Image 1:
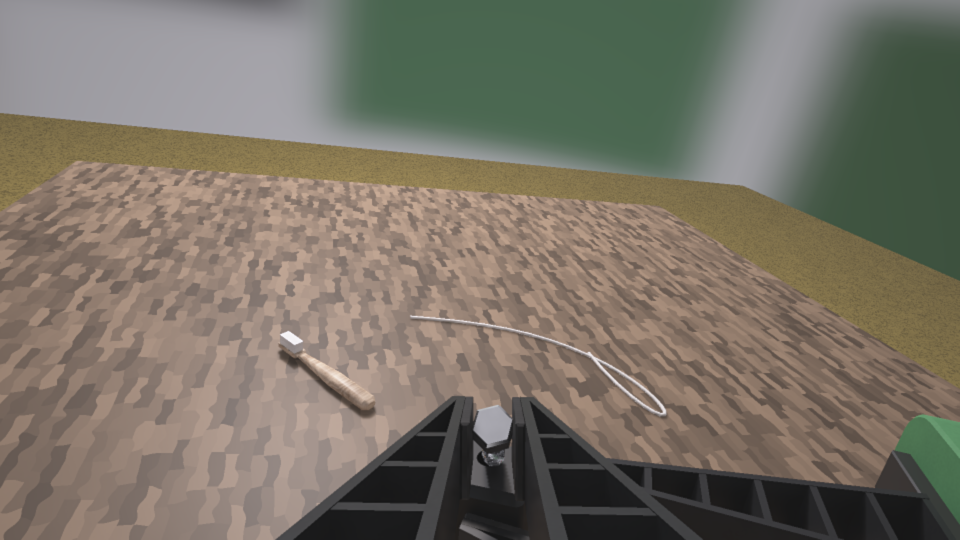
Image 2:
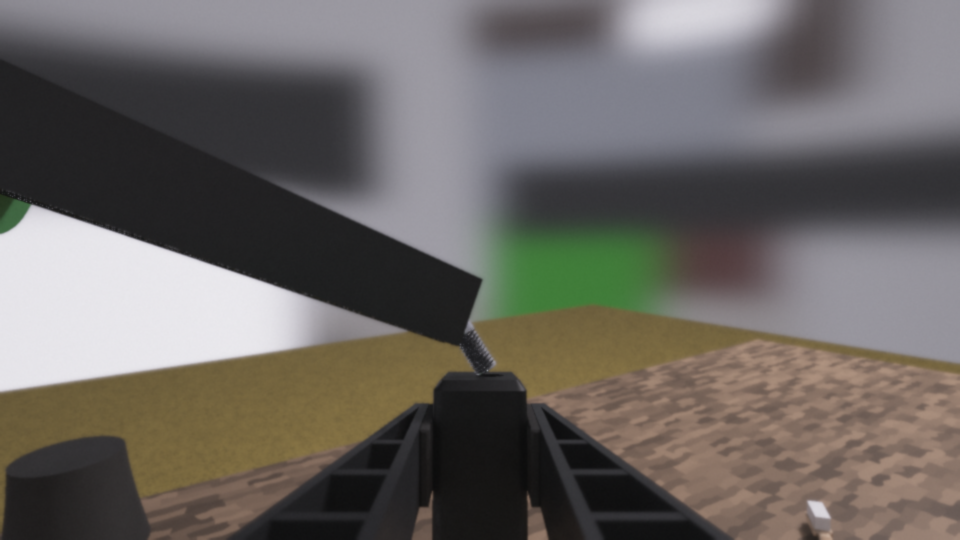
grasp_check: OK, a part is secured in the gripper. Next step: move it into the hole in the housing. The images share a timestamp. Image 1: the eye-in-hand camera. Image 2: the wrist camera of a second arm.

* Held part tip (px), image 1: x=493, y=456
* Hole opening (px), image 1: x=489, y=457
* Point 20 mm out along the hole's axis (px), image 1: x=489, y=395
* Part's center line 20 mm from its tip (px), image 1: x=492, y=429
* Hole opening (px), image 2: x=489, y=375
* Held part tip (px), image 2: x=486, y=369
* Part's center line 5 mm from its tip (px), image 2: x=475, y=352
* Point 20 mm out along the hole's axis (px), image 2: x=489, y=294
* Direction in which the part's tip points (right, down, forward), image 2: [0.52, 0.85, 0.05]
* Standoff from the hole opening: 1.6 mm
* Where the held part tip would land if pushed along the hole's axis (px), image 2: x=486, y=375
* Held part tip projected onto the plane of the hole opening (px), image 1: x=493, y=460

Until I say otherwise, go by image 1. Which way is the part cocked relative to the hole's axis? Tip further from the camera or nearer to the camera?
Further

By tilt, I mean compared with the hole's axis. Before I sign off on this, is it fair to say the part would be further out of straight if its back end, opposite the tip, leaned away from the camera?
No

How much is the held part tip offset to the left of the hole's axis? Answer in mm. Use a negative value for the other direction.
-1.2

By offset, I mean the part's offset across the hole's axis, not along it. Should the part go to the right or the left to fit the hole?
It should go to the left.

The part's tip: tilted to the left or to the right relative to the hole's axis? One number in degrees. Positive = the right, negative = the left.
0.8

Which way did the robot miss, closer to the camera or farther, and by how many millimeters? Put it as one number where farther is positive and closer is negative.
-1.2 mm
